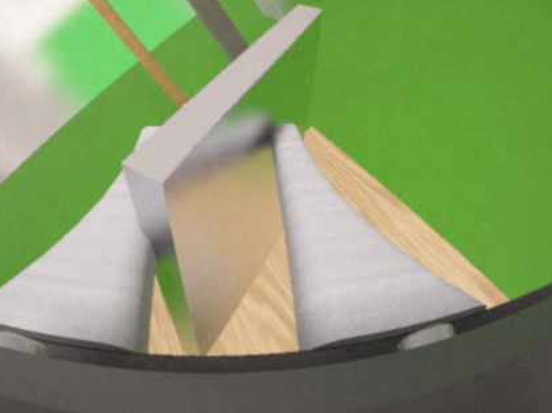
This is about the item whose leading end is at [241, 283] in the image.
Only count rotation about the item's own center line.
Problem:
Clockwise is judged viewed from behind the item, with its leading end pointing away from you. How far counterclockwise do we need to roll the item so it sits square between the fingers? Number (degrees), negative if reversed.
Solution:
31
